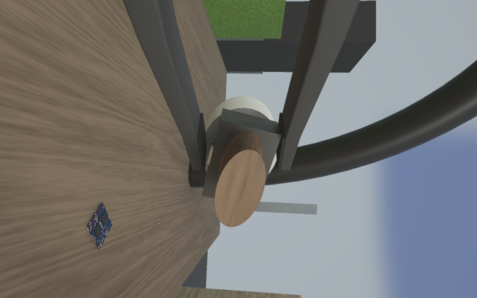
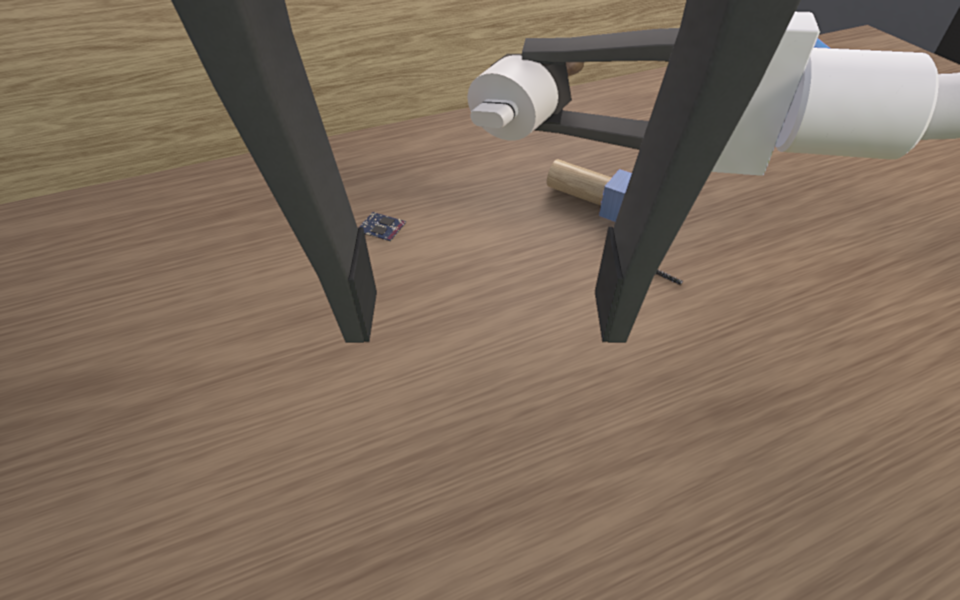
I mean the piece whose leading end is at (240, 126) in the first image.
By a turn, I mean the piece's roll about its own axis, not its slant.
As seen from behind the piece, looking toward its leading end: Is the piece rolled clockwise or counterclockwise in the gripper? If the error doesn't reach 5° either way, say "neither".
clockwise
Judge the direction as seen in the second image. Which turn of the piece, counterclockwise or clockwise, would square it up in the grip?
clockwise
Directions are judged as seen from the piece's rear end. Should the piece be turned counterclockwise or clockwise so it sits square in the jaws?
counterclockwise
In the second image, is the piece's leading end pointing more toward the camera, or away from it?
toward
